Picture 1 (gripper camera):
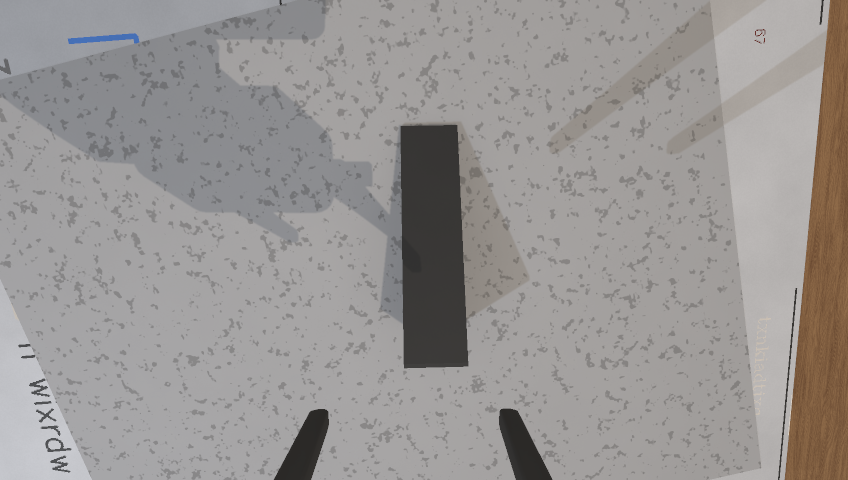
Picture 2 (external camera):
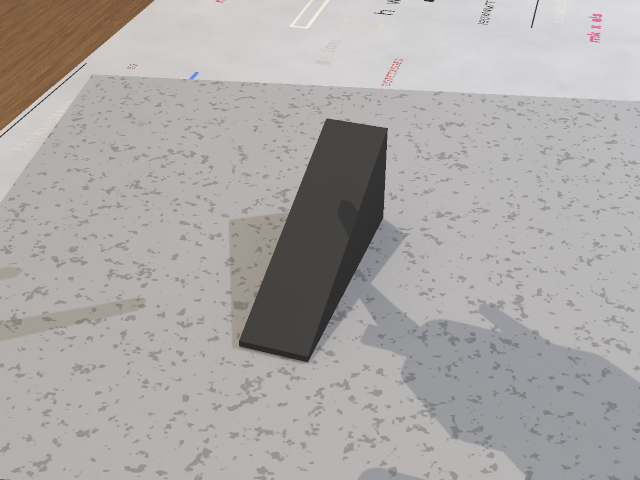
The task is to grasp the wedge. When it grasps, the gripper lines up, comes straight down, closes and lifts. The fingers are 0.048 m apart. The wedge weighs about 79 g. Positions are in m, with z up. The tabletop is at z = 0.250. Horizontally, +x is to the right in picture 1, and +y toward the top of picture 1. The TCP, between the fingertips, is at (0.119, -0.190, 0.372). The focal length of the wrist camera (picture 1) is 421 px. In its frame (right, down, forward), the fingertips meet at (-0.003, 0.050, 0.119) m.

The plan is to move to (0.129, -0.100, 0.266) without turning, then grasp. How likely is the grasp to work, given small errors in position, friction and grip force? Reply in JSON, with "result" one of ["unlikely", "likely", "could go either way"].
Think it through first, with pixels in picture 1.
Open fingertips: (384, 120) and (482, 121)
Their height above the table: 0.016 m
Way in: clear.
Between the pads: nothing. They close 0.012 m short of it.
Answer: {"result": "unlikely"}
